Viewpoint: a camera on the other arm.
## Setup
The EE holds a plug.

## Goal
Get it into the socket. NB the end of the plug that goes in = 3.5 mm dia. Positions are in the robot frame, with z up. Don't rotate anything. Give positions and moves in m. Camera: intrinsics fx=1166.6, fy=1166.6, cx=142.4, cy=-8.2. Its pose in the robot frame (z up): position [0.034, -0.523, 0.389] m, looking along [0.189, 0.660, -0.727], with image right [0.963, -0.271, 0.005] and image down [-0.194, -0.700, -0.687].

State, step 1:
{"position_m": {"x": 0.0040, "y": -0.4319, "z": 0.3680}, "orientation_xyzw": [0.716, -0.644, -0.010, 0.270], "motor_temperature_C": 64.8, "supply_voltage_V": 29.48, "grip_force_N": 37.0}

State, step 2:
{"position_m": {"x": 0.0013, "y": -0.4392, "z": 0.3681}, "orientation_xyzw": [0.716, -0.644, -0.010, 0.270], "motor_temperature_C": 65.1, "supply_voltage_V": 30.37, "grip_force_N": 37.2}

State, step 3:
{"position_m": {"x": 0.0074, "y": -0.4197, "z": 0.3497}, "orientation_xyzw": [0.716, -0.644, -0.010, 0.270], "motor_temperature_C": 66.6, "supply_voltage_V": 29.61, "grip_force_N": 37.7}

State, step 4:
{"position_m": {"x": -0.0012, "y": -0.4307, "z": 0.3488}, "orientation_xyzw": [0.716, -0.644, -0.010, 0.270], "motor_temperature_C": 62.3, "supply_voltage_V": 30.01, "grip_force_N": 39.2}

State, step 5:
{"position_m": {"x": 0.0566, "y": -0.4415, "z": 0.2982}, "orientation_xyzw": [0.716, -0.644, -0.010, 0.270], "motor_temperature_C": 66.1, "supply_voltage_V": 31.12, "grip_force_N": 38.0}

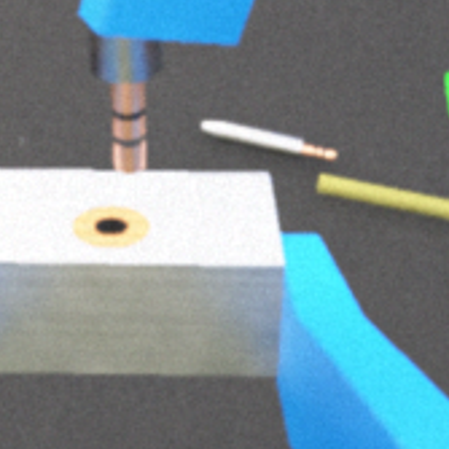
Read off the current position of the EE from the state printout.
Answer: {"x": 0.0566, "y": -0.4415, "z": 0.2982}
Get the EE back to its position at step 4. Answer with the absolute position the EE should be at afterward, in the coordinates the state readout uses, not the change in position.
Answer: {"x": -0.0012, "y": -0.4307, "z": 0.3488}
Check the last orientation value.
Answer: [0.716, -0.644, -0.010, 0.270]
